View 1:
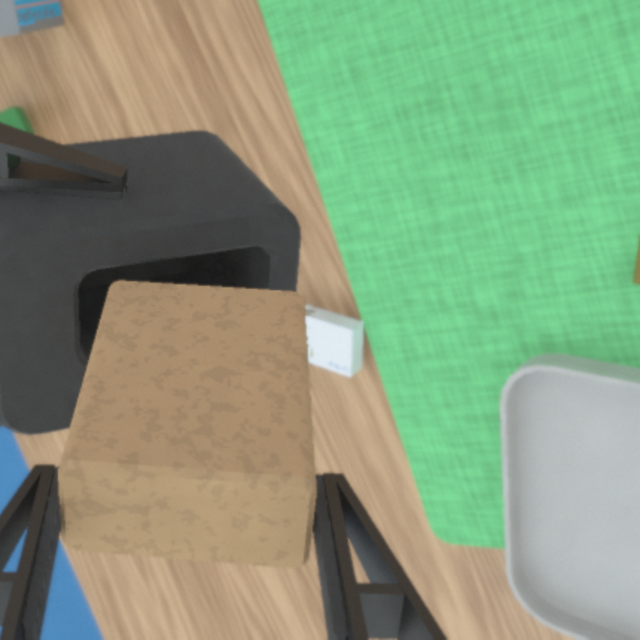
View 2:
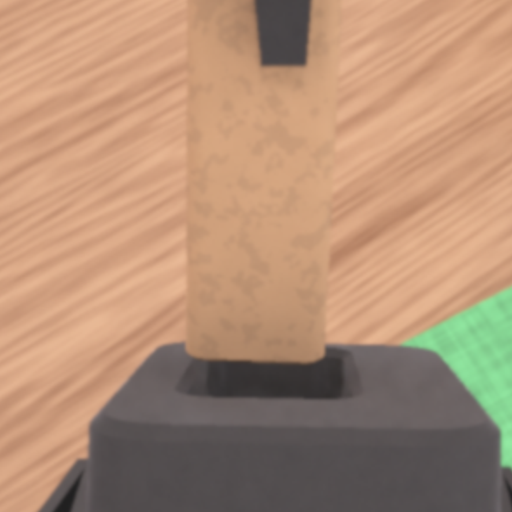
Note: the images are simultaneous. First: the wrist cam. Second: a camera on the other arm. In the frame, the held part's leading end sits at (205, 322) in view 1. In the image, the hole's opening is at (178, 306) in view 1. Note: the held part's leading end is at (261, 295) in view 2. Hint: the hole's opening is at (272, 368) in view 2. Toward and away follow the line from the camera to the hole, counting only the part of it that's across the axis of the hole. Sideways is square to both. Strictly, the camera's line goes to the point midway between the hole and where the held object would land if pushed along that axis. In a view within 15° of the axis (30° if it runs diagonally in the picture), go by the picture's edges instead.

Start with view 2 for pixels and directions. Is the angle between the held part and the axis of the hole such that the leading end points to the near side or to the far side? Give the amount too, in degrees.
far side, 23°
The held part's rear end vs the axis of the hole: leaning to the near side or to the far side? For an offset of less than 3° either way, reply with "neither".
near side
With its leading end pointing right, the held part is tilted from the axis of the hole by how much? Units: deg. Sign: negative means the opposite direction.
0
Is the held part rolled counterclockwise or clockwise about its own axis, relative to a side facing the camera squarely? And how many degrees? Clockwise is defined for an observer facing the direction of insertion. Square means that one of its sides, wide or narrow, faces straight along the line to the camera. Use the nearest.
clockwise, 2°
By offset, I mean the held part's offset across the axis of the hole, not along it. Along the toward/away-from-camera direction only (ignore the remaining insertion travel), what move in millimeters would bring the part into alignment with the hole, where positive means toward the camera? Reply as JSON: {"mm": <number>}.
{"mm": 2}
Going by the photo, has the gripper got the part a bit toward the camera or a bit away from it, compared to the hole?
A bit away from the camera, 2 mm.
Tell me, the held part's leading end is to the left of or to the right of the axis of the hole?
left
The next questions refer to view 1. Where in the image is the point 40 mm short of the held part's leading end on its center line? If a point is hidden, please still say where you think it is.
(188, 483)
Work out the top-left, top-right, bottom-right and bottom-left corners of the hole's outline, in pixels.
(79, 275), (274, 246), (268, 333), (82, 366)
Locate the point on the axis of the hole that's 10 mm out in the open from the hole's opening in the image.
(196, 335)
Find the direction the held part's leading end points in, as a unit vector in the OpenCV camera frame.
[0.09, -0.44, 0.89]
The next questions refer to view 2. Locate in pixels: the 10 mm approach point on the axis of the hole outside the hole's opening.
(274, 291)
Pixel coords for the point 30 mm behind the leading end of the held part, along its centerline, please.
(267, 80)
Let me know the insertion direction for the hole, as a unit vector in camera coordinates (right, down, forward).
[-0.02, 1.00, -0.08]
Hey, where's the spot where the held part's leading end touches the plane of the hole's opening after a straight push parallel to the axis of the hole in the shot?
(259, 365)
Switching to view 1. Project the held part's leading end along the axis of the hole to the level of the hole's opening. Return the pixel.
(188, 296)
